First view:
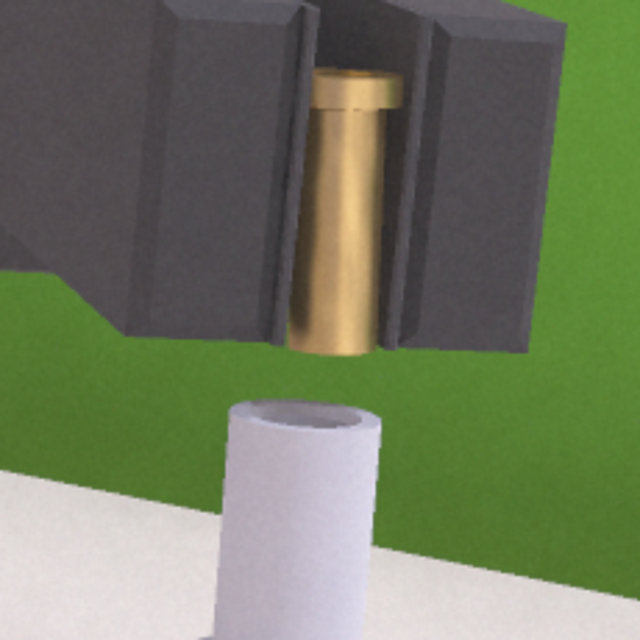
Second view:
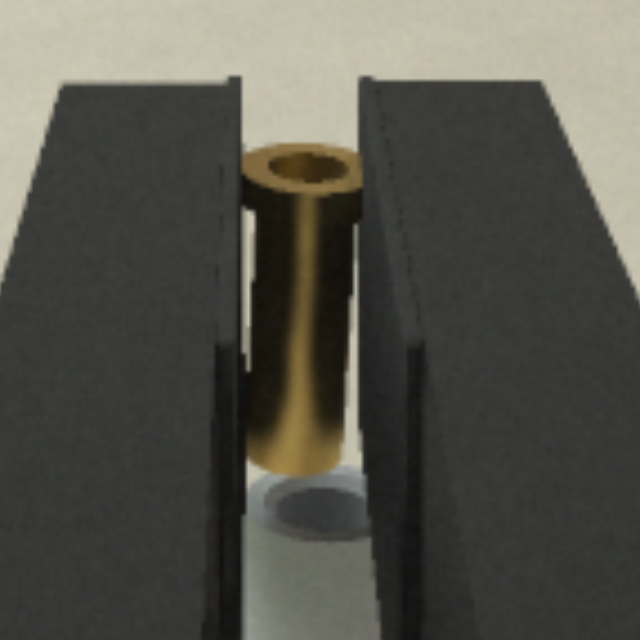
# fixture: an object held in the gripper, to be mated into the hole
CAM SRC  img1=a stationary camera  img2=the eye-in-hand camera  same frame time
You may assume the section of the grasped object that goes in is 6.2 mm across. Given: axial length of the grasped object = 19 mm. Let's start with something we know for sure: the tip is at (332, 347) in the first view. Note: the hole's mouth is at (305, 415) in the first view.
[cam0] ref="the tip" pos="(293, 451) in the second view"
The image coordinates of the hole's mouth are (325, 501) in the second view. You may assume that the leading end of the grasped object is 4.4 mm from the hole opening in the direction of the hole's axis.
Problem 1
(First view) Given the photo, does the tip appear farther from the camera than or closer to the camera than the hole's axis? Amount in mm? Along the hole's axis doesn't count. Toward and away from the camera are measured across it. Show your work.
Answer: The first view: tip at (332, 347), hole at (305, 415)
The second view: tip at (293, 451), hole at (325, 501)
Let g be the gap along the axis, d the offset away from the first view's camera, and s the offset to the right in the first view
s ≈ 1.4 mm
In the first view it looks 4.8 mm out along the axis: 0.98 g + 0.21 d = 4.8
In the second view it looks 3.0 mm out along the axis: 0.89 g - 0.45 d + 0.13 s = 3.0
Solving: g = 4.4 mm, d = 2.4 mm
Answer: 2.4 mm farther
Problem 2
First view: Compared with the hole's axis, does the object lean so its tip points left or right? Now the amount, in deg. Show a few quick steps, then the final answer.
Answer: Tip at (332, 347)
10 mm back along its center line: (337, 202)
If it were straight, that would be at (344, 203)
The difference has a component of 6.6 px left
At about 14.68 px/mm, that's 6.6 / 14.68 = 0.4 mm
Its back end leans asin(0.4 / 10) = 2° that way, so its tip points right
Answer: 2° right
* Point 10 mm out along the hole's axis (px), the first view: (317, 271)
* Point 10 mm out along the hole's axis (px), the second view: (327, 354)
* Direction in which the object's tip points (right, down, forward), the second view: [-0.04, 0.96, 0.26]
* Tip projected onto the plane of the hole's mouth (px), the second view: (292, 516)
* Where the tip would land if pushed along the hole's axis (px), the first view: (326, 409)
